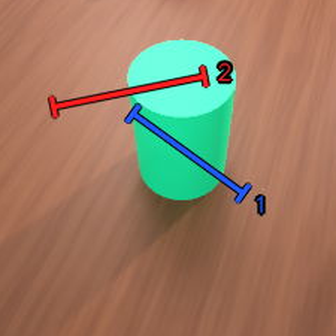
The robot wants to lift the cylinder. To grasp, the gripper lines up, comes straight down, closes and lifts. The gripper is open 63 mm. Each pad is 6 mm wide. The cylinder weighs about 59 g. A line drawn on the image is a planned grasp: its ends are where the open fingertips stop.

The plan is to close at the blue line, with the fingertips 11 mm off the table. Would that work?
Yes
